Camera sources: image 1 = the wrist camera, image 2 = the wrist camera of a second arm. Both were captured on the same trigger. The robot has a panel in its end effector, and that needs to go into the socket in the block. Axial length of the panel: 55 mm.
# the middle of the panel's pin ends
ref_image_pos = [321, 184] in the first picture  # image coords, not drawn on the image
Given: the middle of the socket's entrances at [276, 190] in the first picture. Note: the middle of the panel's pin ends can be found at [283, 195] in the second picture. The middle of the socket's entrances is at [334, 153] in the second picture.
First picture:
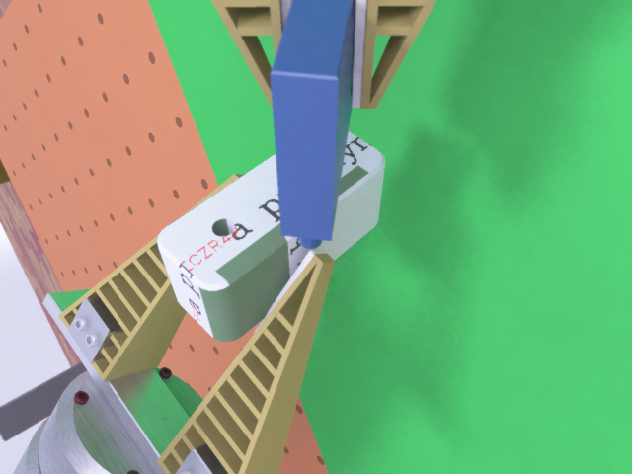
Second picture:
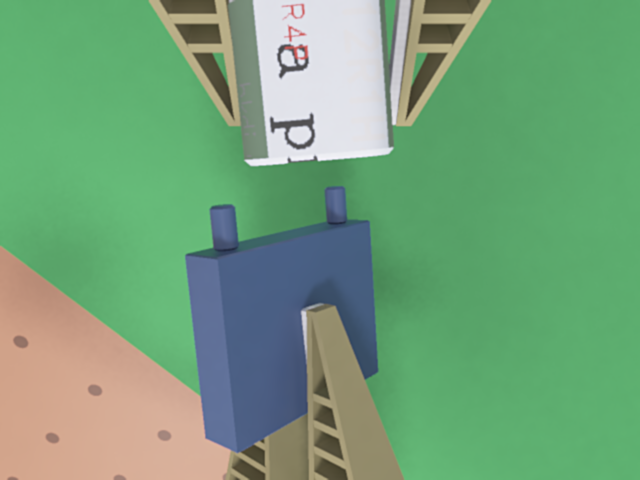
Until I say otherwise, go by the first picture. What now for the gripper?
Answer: Roll the panel 37° clockwise, as seen from its rear end. Move the panel 12.7 mm left and 6.9 mm farther from the camera. Then push it straight in.
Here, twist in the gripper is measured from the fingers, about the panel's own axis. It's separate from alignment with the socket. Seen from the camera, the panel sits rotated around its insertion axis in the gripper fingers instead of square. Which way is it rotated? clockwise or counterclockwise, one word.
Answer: clockwise
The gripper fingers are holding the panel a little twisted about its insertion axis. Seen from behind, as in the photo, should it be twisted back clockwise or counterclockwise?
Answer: Counterclockwise
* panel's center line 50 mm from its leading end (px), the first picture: [323, 15]
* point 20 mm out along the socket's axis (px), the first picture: [271, 138]
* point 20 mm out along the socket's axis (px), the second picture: [341, 237]
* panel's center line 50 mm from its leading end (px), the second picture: [299, 384]
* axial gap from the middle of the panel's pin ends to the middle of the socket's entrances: 9.1 mm
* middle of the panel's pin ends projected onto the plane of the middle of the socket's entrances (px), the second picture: [280, 158]
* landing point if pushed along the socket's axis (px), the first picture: [320, 206]
